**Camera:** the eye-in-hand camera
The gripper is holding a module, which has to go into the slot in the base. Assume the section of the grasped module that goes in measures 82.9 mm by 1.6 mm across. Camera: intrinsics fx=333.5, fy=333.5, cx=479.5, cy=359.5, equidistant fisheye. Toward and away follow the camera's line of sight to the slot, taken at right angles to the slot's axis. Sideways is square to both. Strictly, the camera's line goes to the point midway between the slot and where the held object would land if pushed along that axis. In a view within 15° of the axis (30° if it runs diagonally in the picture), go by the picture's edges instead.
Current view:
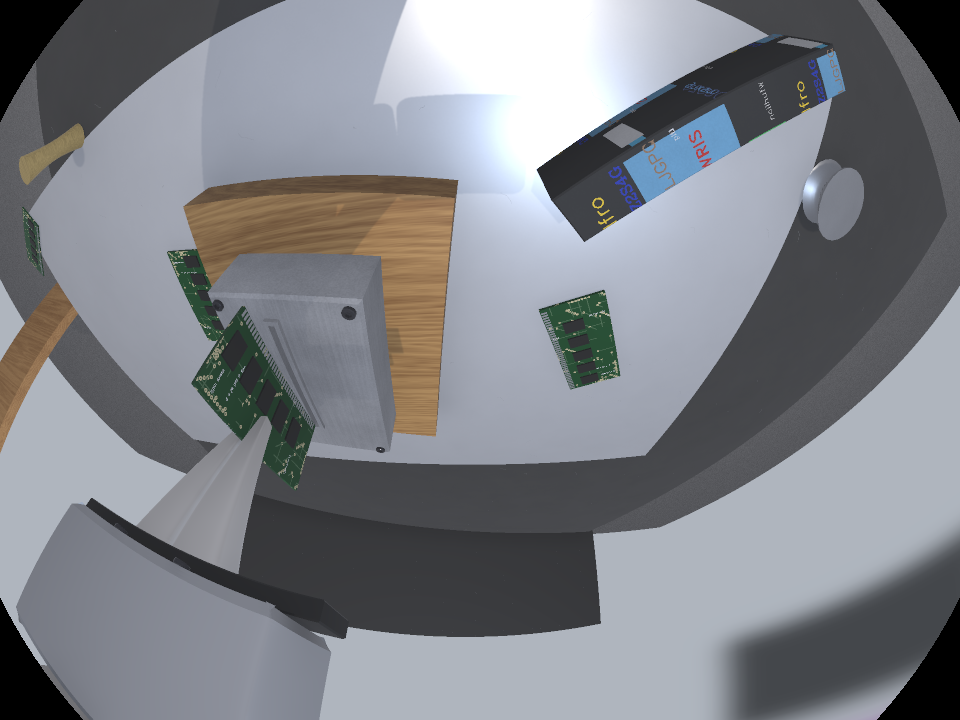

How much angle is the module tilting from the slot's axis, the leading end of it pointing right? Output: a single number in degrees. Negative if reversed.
2
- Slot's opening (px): (297, 386)
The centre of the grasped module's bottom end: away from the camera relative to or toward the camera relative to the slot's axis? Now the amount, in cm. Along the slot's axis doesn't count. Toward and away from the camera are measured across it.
Toward, 1.4 cm
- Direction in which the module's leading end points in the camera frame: [0.01, -0.73, 0.69]
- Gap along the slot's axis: 0.6 cm
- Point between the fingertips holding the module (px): (262, 420)
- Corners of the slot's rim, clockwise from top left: (268, 326), (274, 327), (319, 426), (315, 426)
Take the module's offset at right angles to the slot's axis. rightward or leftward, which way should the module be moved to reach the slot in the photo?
rightward
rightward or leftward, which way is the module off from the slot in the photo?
leftward
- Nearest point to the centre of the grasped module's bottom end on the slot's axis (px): (293, 396)
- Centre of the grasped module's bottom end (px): (282, 376)
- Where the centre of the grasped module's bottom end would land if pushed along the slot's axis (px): (287, 365)
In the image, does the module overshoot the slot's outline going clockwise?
No.
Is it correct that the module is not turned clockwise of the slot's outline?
Yes
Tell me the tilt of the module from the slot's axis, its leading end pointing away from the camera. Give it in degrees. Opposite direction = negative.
2
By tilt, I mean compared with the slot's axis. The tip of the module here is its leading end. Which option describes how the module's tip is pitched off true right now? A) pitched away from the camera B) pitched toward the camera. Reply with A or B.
A
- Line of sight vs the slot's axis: 60°
